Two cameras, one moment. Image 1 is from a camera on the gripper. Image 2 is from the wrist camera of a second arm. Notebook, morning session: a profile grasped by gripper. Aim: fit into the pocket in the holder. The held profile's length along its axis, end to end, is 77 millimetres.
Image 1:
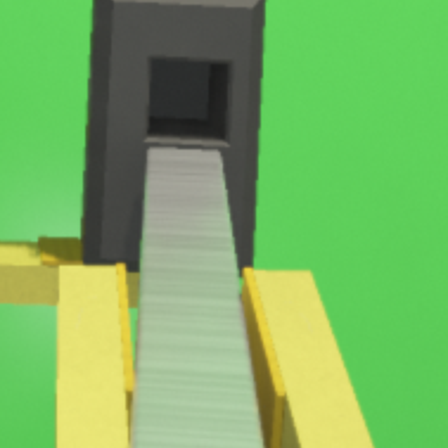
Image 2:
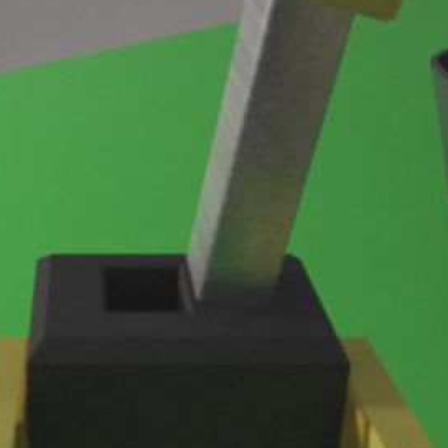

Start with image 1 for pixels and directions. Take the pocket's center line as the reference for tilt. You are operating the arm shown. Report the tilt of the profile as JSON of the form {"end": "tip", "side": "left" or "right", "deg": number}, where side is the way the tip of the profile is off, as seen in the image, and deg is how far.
{"end": "tip", "side": "right", "deg": 5}
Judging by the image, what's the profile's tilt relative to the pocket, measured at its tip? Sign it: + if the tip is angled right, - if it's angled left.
5°
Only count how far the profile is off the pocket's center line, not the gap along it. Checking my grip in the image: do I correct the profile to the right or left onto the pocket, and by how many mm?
Right, 1.0 mm
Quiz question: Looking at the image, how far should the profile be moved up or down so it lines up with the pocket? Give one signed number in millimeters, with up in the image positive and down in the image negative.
+11.2 mm
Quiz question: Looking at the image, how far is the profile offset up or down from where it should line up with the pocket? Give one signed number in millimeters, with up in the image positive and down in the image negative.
-11.2 mm
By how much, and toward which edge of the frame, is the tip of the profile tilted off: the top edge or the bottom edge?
7° toward the top edge
